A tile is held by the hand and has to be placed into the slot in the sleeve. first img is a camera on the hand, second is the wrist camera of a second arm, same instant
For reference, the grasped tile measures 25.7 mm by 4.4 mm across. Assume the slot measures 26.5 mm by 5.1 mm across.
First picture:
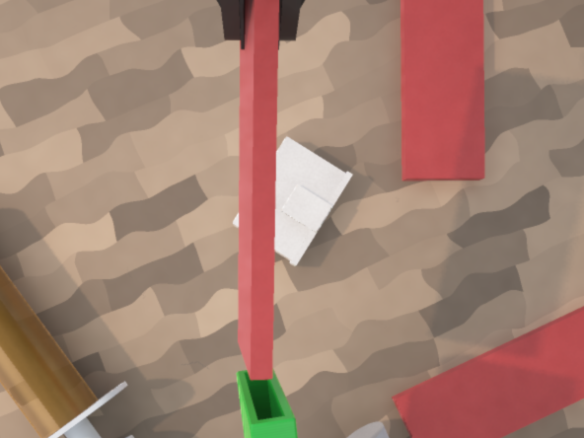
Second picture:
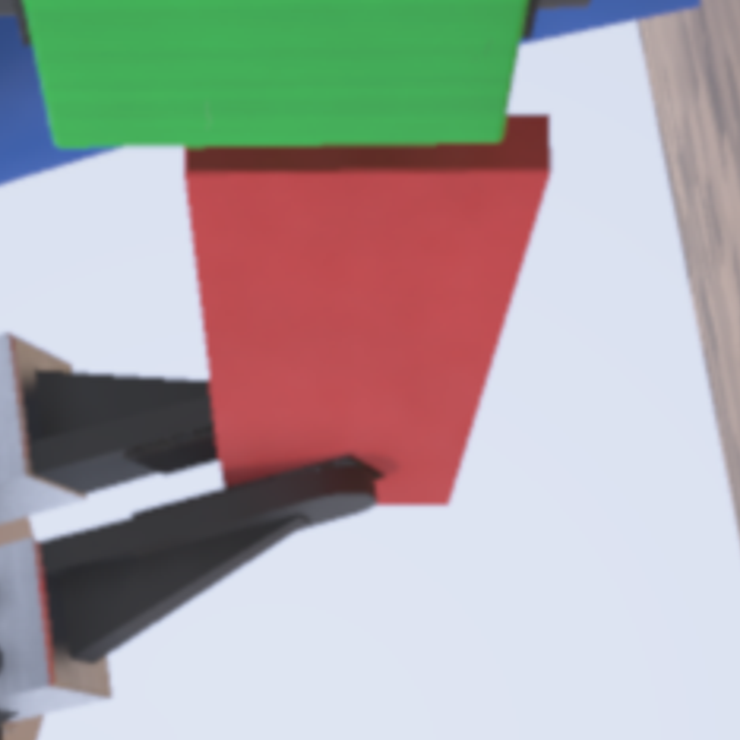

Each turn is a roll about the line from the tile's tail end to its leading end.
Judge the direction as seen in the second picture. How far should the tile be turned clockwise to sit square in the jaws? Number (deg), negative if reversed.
-7.4

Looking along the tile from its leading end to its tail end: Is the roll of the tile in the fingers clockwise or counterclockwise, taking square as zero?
clockwise
